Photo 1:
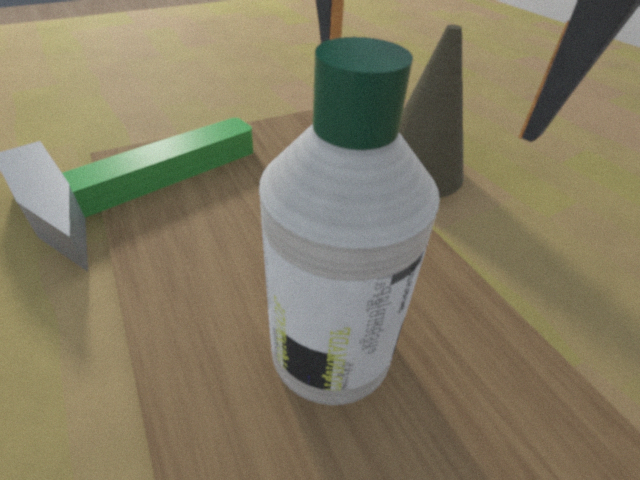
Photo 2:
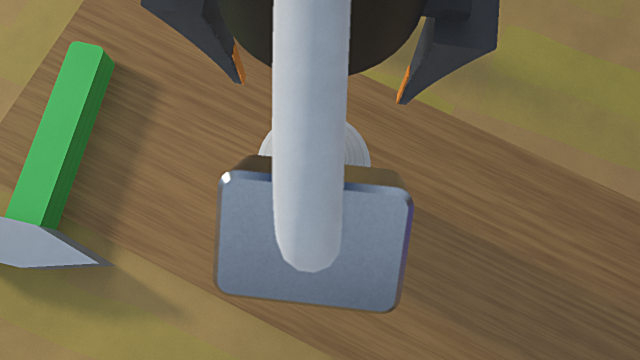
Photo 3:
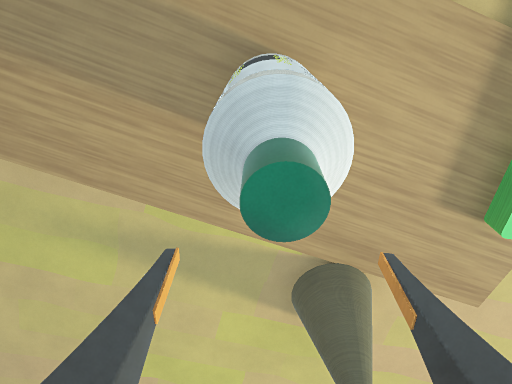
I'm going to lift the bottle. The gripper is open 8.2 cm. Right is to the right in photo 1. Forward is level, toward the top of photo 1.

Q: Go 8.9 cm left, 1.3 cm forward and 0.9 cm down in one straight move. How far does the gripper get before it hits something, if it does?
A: About 3.8 cm
